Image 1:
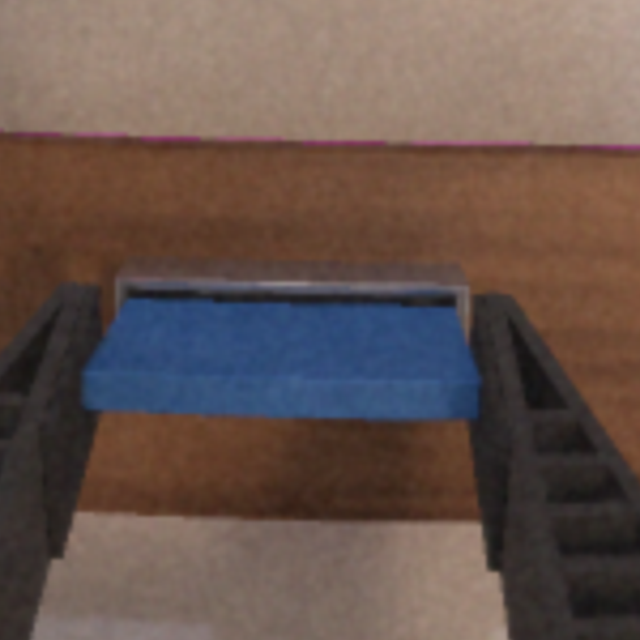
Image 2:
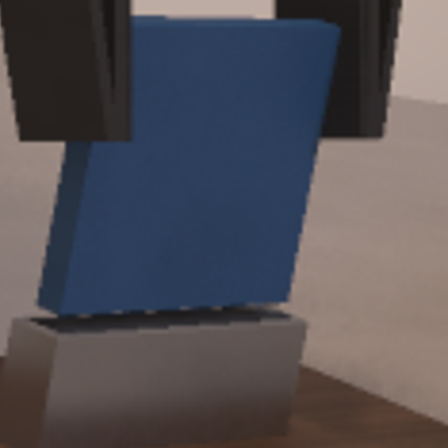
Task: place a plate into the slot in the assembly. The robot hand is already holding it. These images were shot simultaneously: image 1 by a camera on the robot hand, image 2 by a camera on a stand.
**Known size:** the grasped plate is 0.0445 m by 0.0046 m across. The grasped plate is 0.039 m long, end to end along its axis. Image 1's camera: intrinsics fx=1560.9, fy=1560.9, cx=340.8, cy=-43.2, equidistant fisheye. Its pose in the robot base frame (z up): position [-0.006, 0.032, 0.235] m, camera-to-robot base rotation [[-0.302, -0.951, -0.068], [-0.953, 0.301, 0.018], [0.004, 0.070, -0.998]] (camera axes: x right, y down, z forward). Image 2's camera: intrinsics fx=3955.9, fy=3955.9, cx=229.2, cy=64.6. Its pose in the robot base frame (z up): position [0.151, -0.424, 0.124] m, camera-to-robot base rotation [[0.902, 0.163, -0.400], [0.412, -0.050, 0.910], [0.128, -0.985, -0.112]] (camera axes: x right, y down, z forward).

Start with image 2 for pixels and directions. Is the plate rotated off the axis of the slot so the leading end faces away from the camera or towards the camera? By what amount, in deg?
0 degrees
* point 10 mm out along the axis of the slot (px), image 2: [178, 247]
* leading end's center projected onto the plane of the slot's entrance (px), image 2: [162, 317]
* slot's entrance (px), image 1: [290, 314]
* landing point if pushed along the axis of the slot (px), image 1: [290, 317]

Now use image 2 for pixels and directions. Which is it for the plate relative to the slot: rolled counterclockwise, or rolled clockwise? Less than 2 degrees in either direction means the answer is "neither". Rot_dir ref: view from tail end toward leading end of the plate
neither
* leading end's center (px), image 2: [165, 304]
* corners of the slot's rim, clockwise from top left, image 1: [125, 289], [457, 297], [455, 337], [125, 328]
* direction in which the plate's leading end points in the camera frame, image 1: [0.00, 0.01, 1.00]
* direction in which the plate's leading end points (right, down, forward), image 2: [-0.18, 0.97, 0.16]
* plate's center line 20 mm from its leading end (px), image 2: [192, 161]
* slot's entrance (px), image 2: [164, 318]
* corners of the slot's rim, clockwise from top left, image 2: [29, 319], [263, 305], [292, 317], [59, 332]
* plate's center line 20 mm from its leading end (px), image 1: [285, 355]
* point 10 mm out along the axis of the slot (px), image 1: [288, 331]
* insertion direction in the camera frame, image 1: [-0.01, 0.01, 1.00]

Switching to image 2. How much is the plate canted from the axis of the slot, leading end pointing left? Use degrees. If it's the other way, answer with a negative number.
0
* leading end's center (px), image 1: [290, 320]
